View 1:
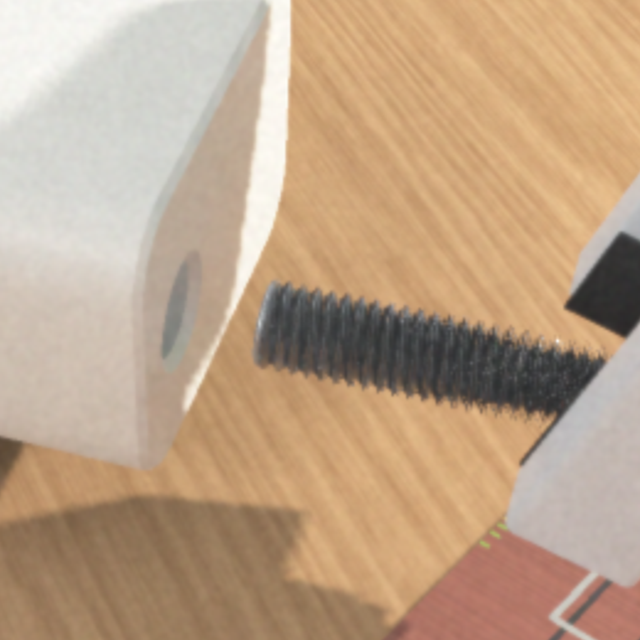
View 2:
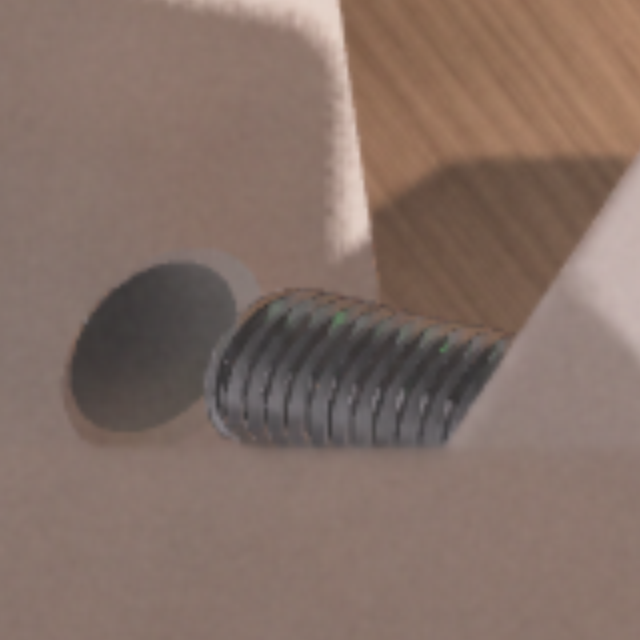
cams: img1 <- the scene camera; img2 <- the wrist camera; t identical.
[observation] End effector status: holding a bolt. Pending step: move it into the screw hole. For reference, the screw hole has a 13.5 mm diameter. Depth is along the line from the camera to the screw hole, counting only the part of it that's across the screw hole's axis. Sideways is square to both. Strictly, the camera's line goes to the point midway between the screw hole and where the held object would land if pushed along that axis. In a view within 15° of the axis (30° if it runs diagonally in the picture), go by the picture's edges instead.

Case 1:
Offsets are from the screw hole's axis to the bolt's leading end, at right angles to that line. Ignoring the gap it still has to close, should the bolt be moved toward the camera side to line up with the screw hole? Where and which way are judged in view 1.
Yes

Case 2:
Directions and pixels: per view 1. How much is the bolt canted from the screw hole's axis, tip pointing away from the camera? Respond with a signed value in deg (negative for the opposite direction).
-1
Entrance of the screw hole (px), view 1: (182, 311)
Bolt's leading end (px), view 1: (264, 322)
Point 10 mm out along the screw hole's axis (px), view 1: (255, 327)
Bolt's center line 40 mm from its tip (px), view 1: (572, 386)
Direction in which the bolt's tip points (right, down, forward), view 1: [-0.94, -0.24, 0.22]
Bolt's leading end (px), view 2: (272, 363)
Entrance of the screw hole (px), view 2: (172, 349)
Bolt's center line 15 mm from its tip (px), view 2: (429, 402)
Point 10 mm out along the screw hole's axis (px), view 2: (265, 376)
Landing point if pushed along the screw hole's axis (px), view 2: (170, 334)
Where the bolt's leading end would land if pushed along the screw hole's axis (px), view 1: (185, 305)

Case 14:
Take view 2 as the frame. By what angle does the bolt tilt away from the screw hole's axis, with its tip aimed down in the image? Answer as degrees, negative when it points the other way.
1
